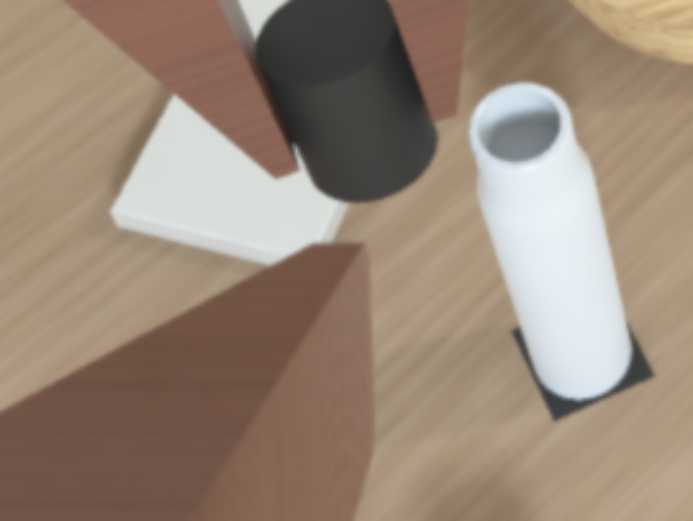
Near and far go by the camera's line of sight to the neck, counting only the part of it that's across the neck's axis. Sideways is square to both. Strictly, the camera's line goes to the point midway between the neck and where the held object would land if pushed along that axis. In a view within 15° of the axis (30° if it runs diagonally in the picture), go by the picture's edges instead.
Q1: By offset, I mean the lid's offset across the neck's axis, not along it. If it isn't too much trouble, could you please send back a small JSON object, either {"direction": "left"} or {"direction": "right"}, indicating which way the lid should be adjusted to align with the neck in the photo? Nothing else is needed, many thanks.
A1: {"direction": "right"}
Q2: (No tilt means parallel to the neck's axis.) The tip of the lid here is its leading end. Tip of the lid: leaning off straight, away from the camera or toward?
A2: Toward
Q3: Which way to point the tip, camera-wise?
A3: Away from the camera.
